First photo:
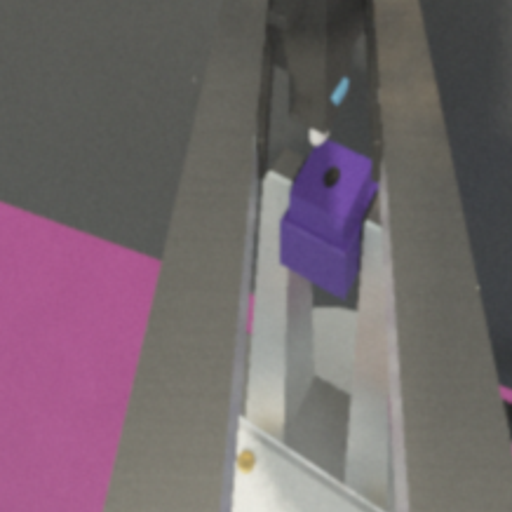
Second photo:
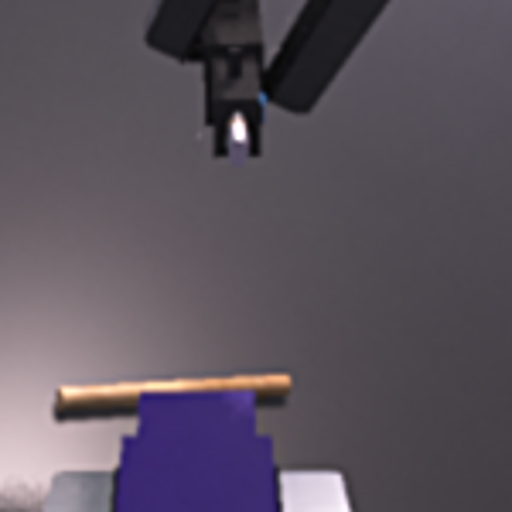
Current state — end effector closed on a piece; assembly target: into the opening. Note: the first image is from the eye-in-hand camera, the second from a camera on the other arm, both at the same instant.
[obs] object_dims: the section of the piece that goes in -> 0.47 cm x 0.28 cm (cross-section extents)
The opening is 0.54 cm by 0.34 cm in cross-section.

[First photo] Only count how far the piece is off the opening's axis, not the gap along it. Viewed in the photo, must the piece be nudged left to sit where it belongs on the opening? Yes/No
No

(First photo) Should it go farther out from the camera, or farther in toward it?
Farther out from the camera, 18 mm.

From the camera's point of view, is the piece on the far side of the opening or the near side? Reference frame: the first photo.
The near side

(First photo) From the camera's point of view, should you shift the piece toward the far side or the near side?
The far side

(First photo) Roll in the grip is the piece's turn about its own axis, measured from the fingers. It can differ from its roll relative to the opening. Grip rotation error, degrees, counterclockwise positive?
-28°
